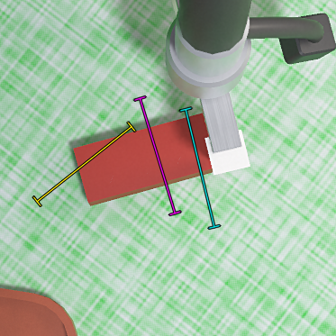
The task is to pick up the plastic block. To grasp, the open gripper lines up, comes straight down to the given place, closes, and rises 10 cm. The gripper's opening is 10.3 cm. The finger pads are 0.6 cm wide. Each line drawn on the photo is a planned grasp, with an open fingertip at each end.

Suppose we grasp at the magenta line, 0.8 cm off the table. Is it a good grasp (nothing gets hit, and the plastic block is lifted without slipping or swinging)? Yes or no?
Yes
